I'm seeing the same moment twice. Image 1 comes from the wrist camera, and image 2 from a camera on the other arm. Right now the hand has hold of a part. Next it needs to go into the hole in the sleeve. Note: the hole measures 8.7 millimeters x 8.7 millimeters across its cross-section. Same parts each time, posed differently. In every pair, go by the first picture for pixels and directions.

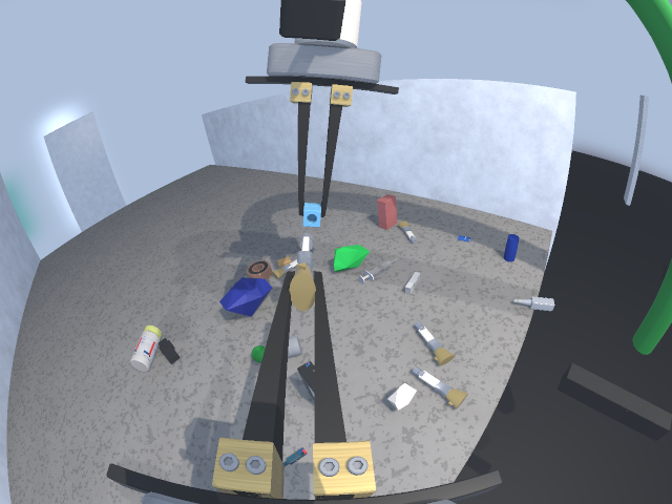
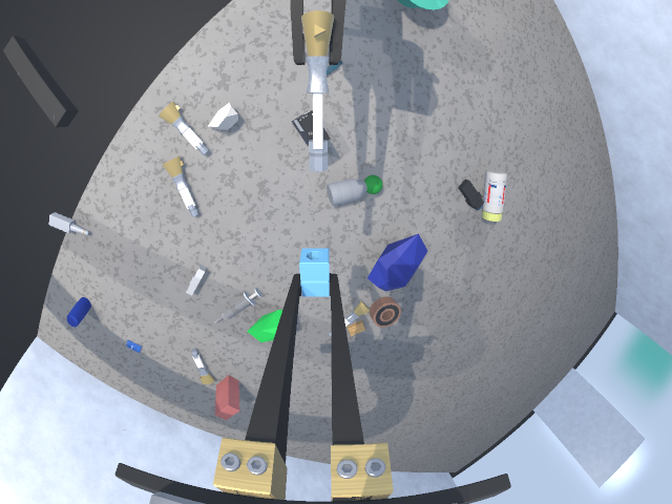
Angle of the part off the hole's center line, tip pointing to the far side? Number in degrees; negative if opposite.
0.0
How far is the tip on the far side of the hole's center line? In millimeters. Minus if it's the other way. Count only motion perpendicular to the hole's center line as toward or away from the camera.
-2.4
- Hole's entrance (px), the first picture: (311, 218)
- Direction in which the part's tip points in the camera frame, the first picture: [-0.06, -0.45, 0.89]

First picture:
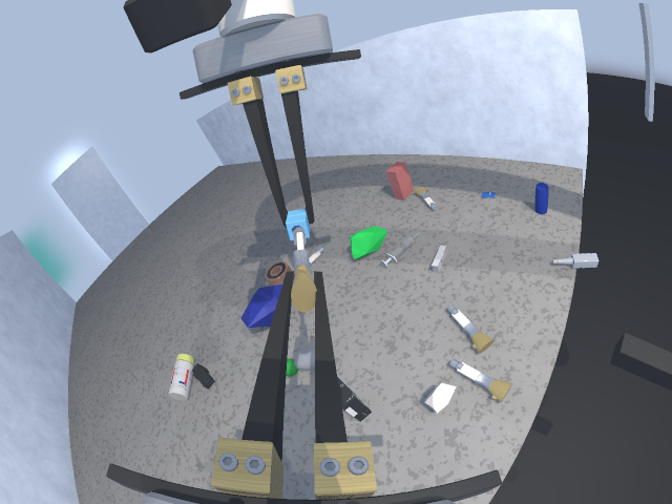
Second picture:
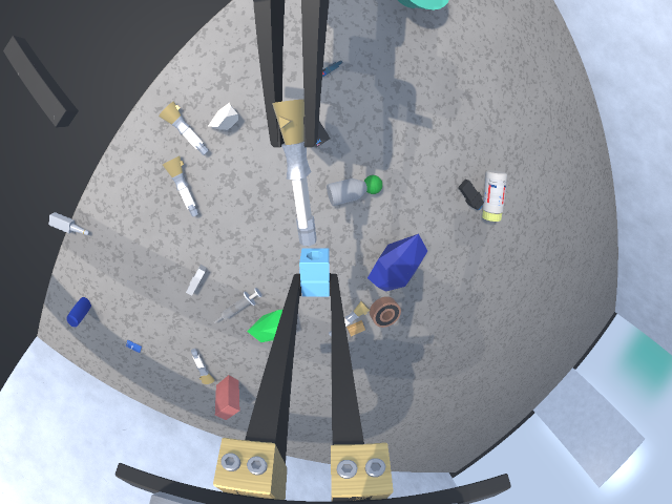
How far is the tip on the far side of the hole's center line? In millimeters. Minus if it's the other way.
-4.5
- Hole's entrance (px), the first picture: (297, 230)
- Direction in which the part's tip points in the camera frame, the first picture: [-0.14, -0.53, 0.84]
